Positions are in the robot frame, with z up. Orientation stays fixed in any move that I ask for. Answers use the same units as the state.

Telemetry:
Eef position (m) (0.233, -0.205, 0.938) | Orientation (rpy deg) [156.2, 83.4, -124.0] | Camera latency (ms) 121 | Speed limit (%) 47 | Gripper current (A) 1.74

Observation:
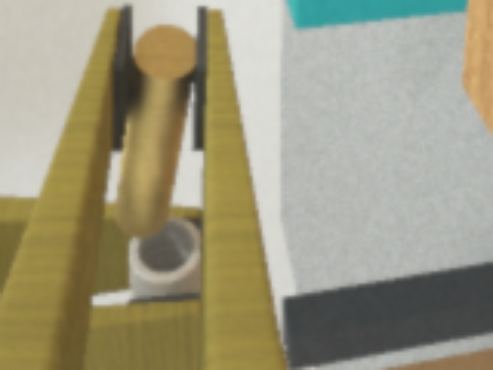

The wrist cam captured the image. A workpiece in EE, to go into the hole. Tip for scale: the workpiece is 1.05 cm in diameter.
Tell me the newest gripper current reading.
1.74 A
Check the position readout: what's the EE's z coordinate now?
0.938
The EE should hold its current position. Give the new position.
(0.233, -0.205, 0.938)
